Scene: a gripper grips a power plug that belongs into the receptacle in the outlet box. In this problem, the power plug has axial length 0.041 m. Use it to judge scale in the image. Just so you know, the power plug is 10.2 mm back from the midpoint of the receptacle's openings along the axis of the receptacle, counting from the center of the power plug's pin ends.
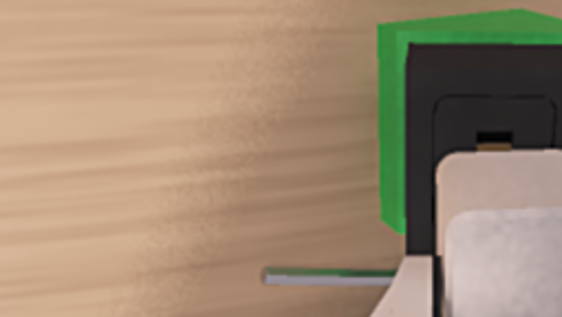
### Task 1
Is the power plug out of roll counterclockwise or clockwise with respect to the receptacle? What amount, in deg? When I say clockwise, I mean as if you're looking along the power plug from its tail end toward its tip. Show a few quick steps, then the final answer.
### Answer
Across its tip, its midline runs from (475, 178) to (508, 177)
Matched to the receptacle, that would run from (475, 178) to (508, 178)
So it's rolled about 1° counterclockwise
=> Counterclockwise, 1 degree
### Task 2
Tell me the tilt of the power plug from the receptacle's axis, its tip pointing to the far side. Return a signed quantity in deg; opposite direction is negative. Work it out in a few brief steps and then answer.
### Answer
If it were straight, the power plug would be seen about 23° from end-on
It's seen about 24° from end-on
Its tail end leans 24 - 23 = 1° to the far side, so its tip points to the near side
=> -1
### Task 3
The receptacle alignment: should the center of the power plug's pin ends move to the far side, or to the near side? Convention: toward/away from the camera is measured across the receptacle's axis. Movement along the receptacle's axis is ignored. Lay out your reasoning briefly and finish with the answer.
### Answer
Tip at (492, 178), receptacle at (493, 167)
Gap along the axis ≈ 10.2 mm
Pushed straight in, it lands at (488, 158)
Its miss has a component of 9.1 px to the near side
Scale that way ≈ 4.5 px/mm
Offset = 9.1 / 4.5 = 2.0 mm
=> Far side
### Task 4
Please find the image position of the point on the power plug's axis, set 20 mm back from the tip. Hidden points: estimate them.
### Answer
(506, 224)
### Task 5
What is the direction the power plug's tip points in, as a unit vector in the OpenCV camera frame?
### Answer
[-0.05, -0.29, 0.96]
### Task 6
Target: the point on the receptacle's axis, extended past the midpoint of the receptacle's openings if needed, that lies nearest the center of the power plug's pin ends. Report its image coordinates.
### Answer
(496, 187)
